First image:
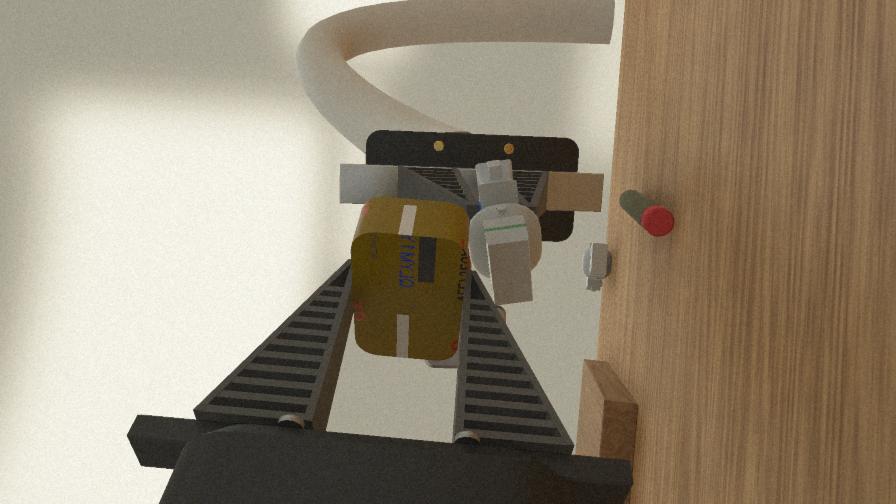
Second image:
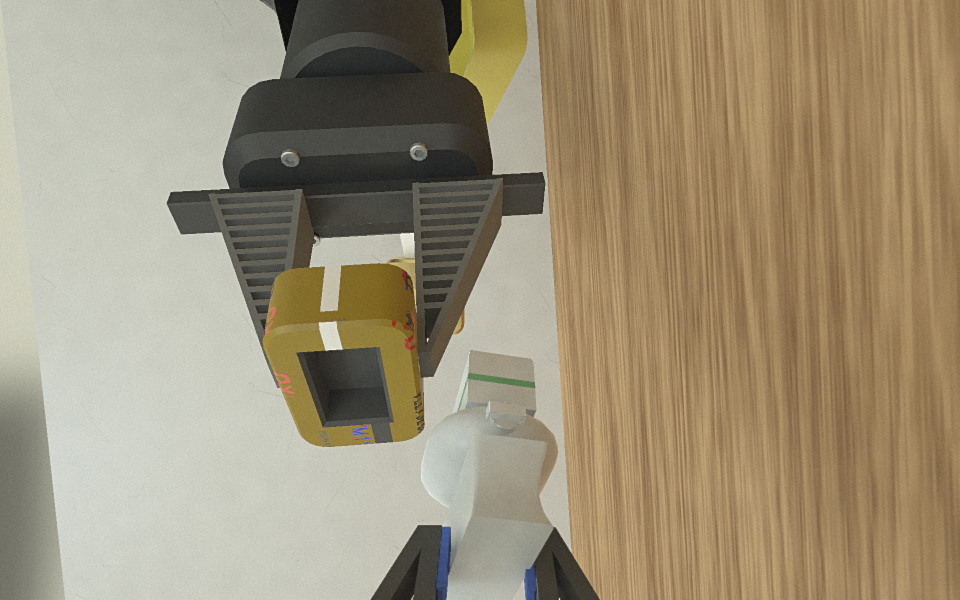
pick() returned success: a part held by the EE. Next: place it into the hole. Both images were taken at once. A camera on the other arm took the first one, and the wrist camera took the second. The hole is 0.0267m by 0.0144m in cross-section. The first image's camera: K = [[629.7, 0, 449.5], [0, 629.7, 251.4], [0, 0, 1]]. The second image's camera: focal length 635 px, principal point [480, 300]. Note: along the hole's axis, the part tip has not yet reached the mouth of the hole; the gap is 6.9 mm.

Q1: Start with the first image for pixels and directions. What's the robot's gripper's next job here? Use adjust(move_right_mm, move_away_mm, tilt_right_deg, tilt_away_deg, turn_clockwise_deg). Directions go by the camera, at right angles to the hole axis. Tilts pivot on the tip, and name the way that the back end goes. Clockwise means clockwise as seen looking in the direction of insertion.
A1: adjust(-29.0, -6.5, 6, -5, -11)

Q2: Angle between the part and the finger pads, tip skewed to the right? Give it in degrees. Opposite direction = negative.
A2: 0.0

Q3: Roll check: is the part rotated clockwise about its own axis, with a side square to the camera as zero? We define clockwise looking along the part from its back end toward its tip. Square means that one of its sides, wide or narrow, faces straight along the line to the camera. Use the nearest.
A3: No

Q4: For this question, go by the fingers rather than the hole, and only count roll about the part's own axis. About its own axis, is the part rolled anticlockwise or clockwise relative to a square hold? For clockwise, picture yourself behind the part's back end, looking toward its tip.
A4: Clockwise
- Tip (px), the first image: [511, 274]
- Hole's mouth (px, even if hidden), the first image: [412, 265]
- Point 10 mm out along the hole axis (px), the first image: [416, 243]
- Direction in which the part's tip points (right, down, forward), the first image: [0.04, 0.58, -0.81]
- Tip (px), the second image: [488, 392]
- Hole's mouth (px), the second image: [349, 390]
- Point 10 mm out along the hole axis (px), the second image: [346, 431]
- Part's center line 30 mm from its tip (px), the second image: [487, 533]
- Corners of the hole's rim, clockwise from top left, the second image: [302, 355], [375, 350], [389, 420], [326, 425]
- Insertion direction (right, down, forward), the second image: [-0.09, -0.74, 0.66]
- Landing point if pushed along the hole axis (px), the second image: [485, 364]
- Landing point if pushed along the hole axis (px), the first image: [511, 289]

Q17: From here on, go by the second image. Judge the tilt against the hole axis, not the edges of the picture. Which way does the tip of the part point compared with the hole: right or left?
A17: Right

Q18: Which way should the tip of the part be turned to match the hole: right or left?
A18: Left
